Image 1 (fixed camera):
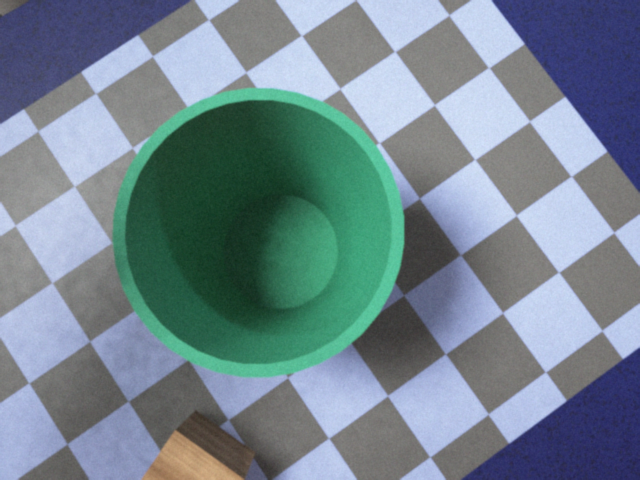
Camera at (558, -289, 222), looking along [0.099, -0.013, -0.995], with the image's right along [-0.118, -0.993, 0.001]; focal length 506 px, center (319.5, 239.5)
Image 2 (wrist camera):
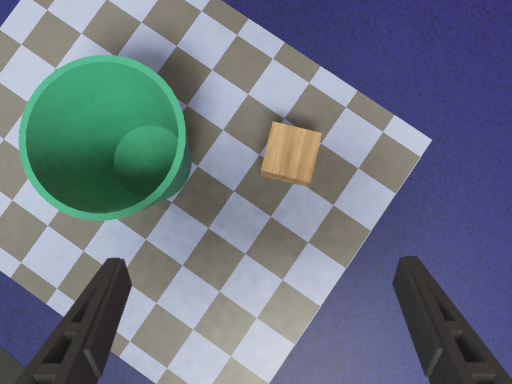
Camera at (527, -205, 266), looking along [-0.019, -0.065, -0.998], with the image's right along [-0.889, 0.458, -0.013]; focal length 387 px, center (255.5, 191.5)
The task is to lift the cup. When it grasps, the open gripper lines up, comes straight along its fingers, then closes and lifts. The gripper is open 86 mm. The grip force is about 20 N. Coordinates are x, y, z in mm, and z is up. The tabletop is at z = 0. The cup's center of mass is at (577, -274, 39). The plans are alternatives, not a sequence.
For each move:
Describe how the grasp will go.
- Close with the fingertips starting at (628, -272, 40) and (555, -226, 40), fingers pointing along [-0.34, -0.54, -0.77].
It slips out as the fingers close.
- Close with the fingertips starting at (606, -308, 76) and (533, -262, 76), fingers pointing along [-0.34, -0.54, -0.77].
It's held firmly, and lifts cleanly.
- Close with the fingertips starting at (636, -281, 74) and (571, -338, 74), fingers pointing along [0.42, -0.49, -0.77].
It slips out of the fingers as they lift.
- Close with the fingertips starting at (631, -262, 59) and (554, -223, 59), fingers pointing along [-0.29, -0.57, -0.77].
A finger catches its edge, and pushes it aside.
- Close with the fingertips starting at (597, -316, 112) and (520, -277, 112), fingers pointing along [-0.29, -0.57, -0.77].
The fingers miss it, and close on air.
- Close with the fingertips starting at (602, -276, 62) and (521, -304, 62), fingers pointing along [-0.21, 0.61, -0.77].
A finger hits the cup on the way in.
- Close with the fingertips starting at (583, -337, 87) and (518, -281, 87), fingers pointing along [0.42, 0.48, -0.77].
The fingers miss it, and close on air.
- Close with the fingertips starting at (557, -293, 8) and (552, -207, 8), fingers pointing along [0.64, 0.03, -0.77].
A finger hits the cup on the way in.
